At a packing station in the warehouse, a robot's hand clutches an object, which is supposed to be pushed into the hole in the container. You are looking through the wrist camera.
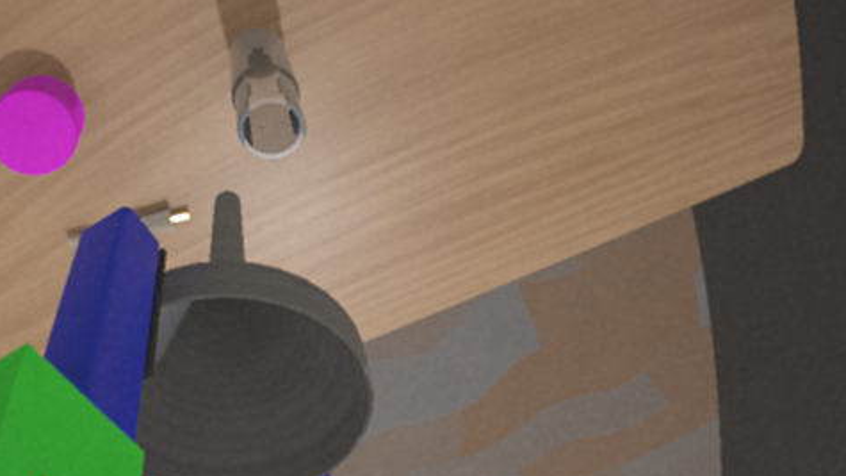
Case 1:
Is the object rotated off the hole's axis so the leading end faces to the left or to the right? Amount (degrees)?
0°
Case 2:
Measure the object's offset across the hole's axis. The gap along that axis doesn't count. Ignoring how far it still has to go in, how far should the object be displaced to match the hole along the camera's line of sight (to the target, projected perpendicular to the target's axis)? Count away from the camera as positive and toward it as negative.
-10.6 mm
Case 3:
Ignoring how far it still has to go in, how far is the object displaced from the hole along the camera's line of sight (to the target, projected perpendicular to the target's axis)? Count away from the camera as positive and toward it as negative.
+10.6 mm
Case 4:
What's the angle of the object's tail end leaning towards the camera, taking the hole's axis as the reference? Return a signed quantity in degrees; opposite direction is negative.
0
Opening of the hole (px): (271, 129)
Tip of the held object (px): (227, 202)
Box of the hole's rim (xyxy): [243, 102, 300, 154]
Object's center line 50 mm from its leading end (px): (226, 302)
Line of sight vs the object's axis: 28°
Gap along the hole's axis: 29.3 mm
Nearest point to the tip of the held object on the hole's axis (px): (278, 165)
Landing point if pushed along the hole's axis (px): (227, 161)
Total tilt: 0°
